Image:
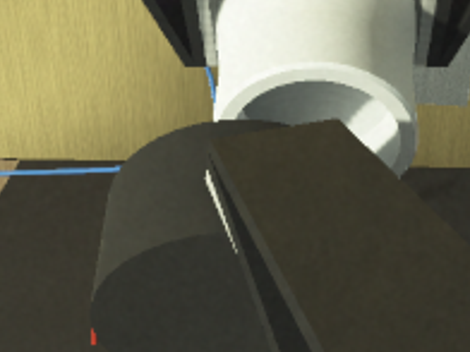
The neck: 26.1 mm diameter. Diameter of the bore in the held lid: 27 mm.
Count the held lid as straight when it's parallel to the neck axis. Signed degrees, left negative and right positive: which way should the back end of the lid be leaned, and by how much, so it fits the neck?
-4°

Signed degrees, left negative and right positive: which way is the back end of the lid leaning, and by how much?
+4°

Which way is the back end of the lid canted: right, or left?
It's canted right.

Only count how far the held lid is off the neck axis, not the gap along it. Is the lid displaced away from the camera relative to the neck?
No

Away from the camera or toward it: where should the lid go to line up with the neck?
Away from it

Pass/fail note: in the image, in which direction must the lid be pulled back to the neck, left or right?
Right

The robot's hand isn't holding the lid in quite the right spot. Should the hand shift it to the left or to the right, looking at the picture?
It should shift it to the right.
